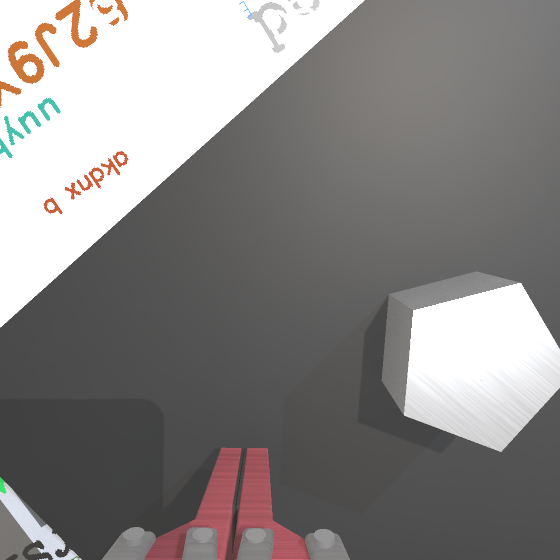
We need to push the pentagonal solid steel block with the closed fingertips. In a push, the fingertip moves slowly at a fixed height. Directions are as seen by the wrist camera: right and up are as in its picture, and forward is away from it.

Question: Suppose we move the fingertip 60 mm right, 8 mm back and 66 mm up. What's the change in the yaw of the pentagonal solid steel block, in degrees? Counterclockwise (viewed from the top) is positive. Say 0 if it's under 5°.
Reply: -31
